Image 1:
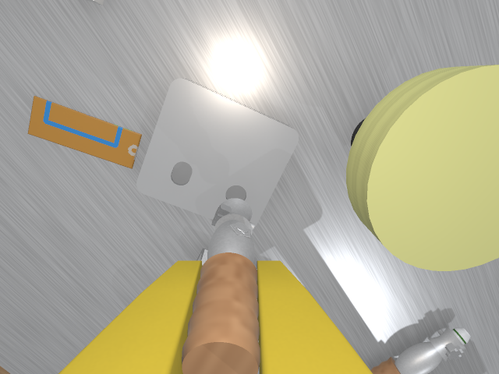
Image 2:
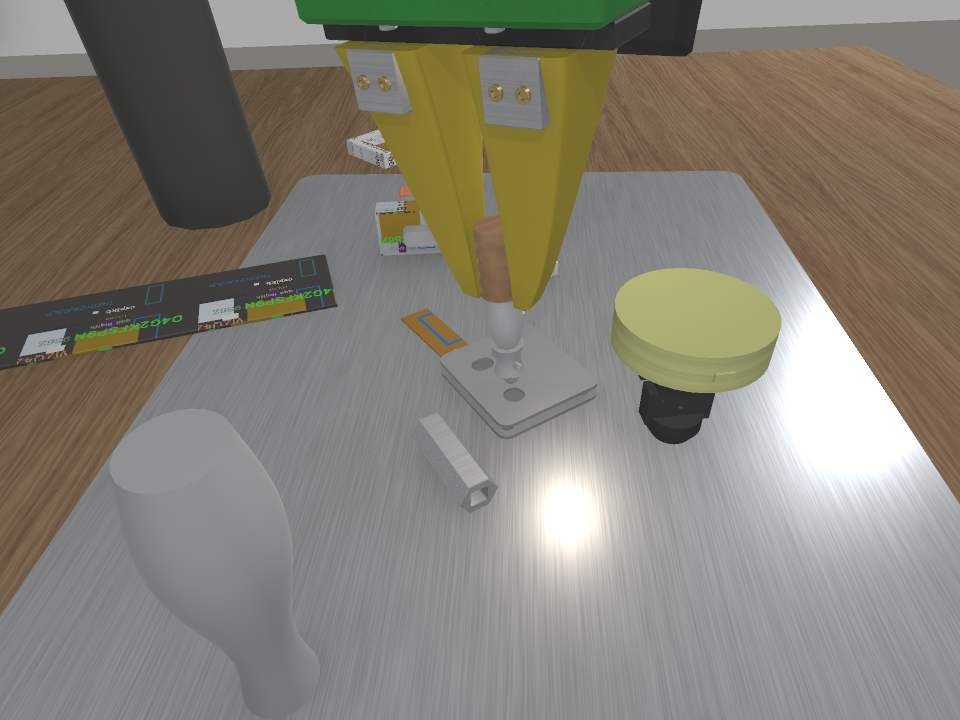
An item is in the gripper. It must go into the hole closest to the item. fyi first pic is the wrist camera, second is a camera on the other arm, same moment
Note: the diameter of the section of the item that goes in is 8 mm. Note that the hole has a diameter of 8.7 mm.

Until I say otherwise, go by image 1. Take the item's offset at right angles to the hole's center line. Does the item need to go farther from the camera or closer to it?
Closer to the camera, by 1.3 mm.
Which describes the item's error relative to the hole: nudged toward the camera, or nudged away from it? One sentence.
It's nudged away from the camera.
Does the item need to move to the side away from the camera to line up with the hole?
No
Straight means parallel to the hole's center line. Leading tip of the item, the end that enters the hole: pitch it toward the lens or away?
Away
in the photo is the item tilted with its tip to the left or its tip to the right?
right
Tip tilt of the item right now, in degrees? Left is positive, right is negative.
-3.9°
